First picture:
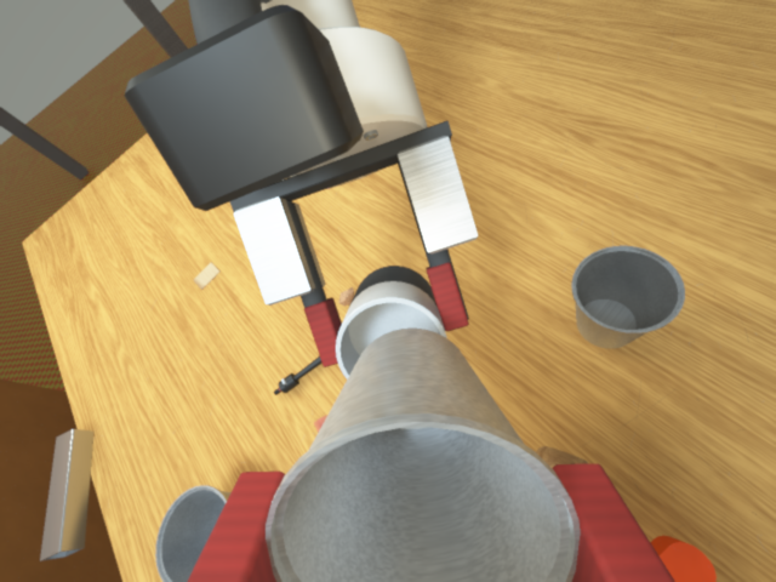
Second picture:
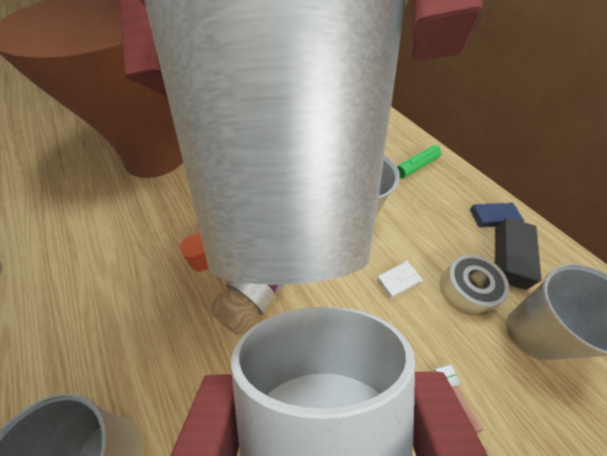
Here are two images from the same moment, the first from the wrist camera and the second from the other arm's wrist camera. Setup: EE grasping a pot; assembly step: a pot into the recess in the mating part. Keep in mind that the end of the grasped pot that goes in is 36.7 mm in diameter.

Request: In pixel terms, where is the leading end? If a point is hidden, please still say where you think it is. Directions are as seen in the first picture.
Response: (411, 381)

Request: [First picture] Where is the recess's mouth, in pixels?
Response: (391, 351)

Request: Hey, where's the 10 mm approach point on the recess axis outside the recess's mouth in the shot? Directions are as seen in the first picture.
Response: (391, 364)

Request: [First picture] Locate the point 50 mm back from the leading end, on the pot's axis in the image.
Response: (418, 524)

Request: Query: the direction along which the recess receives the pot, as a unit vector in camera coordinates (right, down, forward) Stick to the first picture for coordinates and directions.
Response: [0.04, -0.28, 0.96]

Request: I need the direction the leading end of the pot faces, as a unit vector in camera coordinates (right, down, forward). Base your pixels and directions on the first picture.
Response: [0.03, -0.30, 0.95]

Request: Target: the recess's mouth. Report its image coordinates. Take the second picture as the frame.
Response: (320, 344)

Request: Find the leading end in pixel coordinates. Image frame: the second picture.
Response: (290, 257)

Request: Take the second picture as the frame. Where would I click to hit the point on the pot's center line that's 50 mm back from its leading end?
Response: (279, 25)

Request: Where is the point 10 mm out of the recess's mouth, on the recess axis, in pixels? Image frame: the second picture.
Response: (319, 305)

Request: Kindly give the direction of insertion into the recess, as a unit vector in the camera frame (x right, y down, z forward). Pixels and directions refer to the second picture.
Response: [0.04, 0.98, 0.17]

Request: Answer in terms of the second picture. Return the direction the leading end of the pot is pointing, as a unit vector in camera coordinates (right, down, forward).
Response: [0.04, 0.99, 0.15]

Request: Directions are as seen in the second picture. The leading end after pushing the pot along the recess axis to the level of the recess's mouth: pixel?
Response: (294, 340)

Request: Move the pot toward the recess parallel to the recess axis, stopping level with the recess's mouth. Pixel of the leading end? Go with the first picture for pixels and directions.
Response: (410, 352)

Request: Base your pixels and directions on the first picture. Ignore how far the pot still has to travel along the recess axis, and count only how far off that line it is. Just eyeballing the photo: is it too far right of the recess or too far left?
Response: It's too far right.

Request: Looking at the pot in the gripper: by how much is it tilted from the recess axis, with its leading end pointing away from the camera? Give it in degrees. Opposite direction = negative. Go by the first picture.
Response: -1

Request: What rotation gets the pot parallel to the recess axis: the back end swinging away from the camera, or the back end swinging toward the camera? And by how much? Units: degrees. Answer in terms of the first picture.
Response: toward, 1 degree

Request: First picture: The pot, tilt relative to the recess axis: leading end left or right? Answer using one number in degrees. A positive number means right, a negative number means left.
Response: 0

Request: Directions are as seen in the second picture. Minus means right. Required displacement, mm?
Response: -6.4 mm

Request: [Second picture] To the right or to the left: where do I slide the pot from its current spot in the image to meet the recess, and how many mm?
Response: To the right, 6.4 mm
